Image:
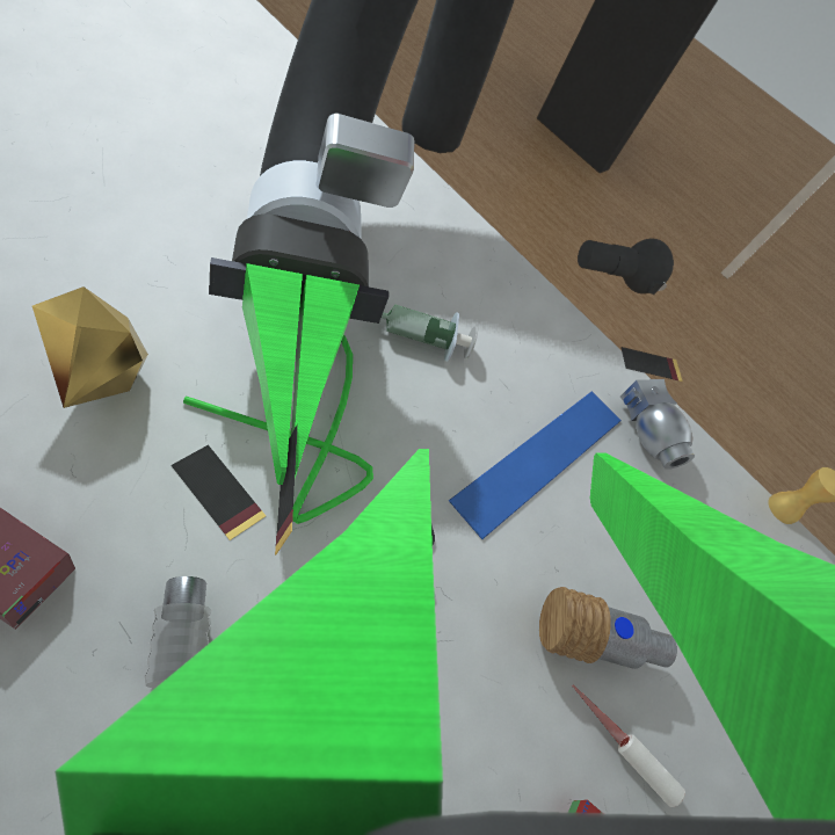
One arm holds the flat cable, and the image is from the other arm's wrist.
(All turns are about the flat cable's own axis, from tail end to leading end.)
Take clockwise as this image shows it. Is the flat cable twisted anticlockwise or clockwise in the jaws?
Clockwise
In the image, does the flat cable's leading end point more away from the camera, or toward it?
Toward
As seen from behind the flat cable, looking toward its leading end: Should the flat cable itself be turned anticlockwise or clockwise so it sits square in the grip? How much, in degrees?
8.7 deg clockwise
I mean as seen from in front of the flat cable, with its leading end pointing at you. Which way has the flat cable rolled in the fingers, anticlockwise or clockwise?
Clockwise
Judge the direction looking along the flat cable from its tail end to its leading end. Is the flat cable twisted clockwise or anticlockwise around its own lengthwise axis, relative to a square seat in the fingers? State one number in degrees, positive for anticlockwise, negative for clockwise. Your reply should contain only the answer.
8.7
